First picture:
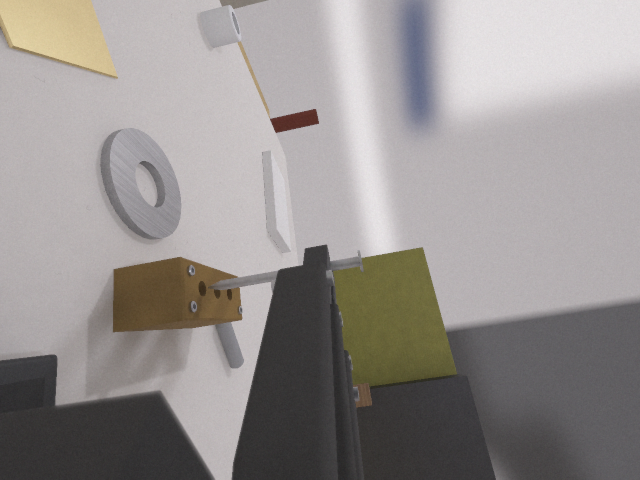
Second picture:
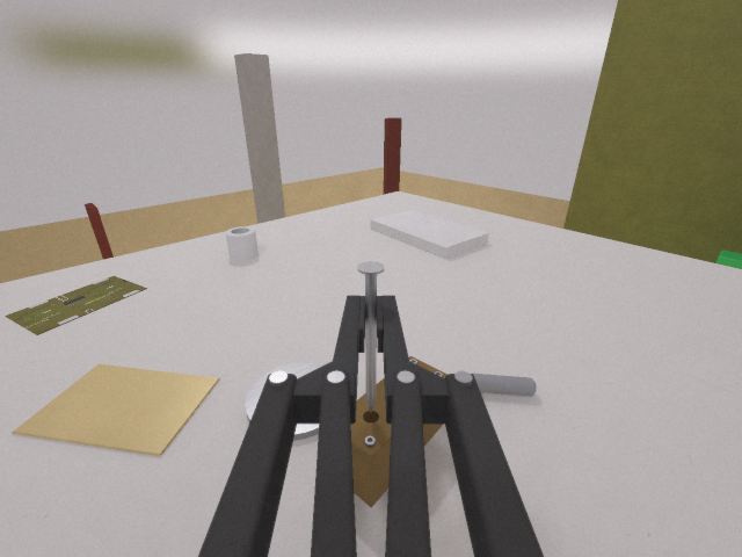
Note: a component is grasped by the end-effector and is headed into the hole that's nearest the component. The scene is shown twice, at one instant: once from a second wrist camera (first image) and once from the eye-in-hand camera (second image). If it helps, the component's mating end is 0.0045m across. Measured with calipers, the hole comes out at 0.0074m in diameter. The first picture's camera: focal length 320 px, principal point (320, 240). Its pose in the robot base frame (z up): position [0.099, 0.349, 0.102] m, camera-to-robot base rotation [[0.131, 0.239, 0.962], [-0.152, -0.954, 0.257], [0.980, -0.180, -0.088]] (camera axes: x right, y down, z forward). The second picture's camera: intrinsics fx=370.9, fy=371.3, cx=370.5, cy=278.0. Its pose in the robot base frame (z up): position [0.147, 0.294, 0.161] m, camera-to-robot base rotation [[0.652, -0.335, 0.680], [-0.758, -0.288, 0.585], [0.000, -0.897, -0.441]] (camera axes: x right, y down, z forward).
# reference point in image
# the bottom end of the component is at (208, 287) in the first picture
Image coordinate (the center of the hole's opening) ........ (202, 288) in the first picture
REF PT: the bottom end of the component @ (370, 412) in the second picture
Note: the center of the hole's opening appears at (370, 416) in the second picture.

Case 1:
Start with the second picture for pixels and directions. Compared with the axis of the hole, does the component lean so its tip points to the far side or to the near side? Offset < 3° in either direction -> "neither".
neither
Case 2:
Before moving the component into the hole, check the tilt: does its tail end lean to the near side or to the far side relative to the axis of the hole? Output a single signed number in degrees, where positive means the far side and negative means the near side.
0
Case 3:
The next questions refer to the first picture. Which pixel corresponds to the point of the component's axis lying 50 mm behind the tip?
(314, 269)
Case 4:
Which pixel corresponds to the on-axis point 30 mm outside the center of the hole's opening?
(265, 277)
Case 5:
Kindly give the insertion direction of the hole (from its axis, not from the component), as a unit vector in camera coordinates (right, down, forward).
[-0.98, 0.18, 0.09]
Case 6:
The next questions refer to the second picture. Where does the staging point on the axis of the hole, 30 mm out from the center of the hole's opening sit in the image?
(370, 363)
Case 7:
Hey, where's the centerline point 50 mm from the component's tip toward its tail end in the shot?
(370, 316)
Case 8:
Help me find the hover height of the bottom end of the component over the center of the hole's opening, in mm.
2.7 mm
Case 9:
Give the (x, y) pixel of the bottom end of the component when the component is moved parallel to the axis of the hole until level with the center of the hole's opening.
(370, 416)
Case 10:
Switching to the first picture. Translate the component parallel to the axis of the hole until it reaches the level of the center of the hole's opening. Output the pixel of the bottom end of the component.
(202, 288)
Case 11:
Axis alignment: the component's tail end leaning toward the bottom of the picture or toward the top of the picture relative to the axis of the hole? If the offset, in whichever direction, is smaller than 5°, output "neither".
neither
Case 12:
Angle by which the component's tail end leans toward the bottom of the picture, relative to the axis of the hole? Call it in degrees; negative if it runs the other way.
0
